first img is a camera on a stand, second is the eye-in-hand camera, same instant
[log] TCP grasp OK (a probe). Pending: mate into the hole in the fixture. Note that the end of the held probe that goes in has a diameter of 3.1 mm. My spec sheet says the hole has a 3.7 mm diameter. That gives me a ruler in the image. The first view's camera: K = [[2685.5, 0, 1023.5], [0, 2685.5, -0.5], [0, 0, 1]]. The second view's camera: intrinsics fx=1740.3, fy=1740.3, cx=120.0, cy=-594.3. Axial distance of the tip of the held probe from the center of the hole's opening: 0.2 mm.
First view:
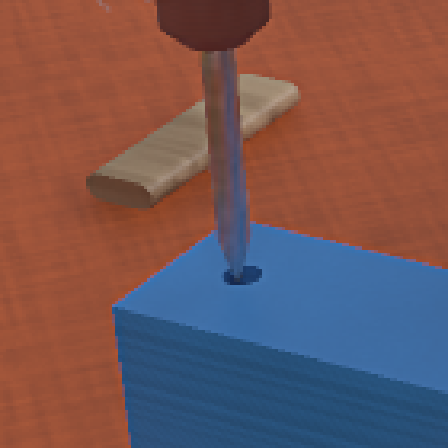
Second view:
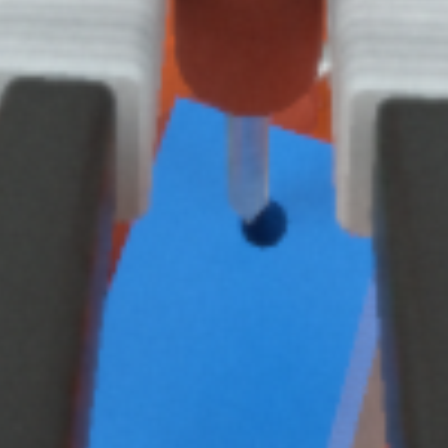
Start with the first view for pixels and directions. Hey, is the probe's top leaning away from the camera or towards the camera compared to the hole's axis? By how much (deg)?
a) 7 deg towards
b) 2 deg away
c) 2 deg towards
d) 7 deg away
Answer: b

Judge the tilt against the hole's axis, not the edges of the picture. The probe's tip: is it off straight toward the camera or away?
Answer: Toward, by 2°.

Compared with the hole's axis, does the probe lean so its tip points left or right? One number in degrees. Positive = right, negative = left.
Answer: -1

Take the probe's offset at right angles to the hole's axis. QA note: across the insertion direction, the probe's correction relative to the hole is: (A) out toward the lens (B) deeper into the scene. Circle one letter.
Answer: B

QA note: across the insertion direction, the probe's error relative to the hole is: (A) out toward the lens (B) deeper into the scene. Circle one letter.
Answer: A

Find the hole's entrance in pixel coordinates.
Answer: [242, 275]

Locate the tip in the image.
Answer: [237, 280]

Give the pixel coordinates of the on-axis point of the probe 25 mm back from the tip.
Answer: [215, 35]

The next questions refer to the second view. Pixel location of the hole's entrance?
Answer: [263, 222]

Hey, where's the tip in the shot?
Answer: [247, 221]

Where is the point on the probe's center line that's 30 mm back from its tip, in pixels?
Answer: [248, 19]

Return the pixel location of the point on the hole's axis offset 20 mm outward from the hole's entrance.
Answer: [253, 95]

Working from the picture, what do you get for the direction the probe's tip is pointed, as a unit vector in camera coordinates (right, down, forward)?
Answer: [0.05, 0.75, 0.66]

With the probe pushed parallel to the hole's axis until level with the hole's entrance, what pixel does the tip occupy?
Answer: [247, 221]

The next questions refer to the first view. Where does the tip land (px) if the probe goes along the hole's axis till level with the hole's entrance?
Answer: [237, 281]

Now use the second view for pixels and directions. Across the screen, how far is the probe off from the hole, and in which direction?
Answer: 1.2 mm to the left

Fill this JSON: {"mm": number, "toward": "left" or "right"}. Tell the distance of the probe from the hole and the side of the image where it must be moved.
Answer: {"mm": 1.2, "toward": "right"}
